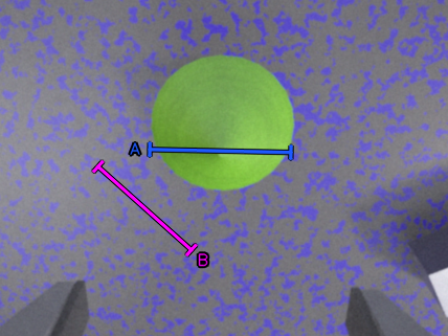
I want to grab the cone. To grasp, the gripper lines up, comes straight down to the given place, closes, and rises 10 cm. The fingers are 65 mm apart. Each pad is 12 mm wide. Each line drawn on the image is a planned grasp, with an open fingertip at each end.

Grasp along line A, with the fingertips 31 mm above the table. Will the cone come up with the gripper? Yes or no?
No
